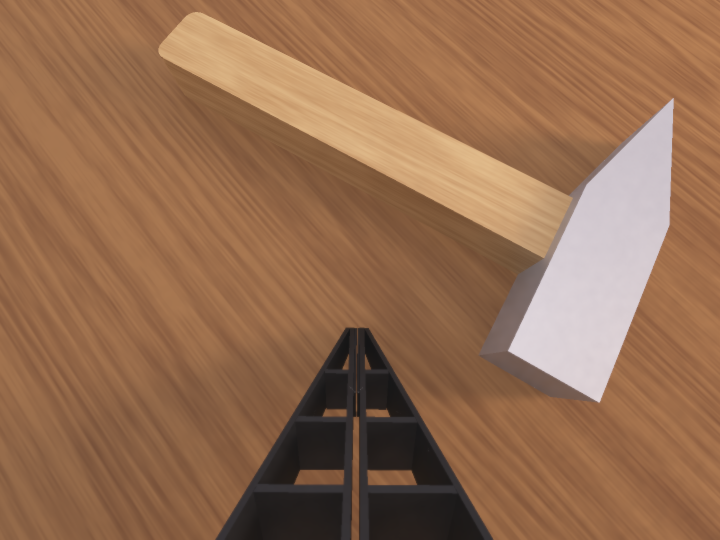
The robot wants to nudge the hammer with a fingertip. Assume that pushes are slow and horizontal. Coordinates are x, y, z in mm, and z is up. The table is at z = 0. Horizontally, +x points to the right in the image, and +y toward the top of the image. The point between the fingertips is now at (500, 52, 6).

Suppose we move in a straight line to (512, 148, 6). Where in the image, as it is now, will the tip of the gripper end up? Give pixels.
(386, 104)

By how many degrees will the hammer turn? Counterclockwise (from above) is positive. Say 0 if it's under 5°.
-24

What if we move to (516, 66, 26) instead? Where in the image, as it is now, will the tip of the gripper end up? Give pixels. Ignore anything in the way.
(408, 286)

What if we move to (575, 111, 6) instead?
(549, 185)

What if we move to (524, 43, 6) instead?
(427, 366)
